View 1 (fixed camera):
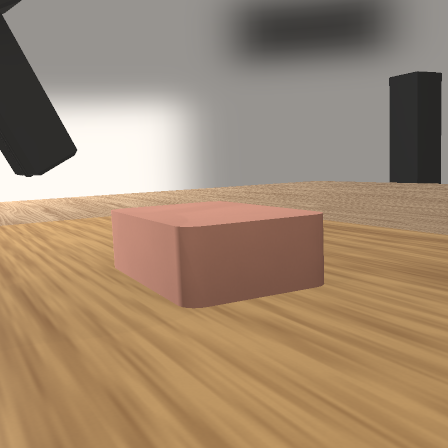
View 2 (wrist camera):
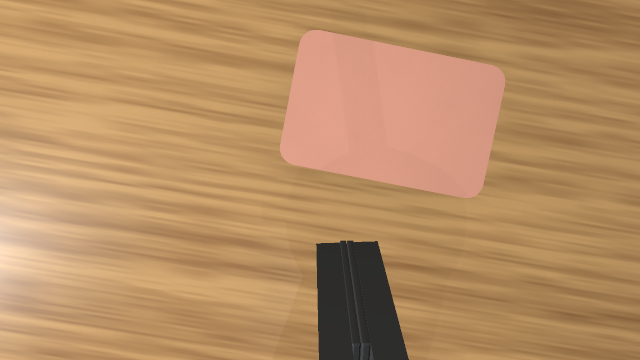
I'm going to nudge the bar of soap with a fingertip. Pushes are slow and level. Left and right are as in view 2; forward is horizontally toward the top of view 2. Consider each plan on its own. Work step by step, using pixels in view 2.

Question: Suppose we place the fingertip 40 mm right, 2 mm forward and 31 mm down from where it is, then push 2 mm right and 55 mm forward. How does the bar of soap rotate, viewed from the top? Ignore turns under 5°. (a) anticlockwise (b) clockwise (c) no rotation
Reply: Center of mass: [386, 119]
Path: [426, 236] to [432, 118]
Looking along the push, its line passes 21 mm right of the center of mass.
Pushing on the right turns it counterclockwise.
Answer: a

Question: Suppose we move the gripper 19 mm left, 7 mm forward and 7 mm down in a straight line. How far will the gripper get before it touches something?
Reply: Path of the gripper's tip: [346, 257] to [297, 235]
Height above the table: 48 mm to 41 mm
Nothing is in the way.
Answer: All the way
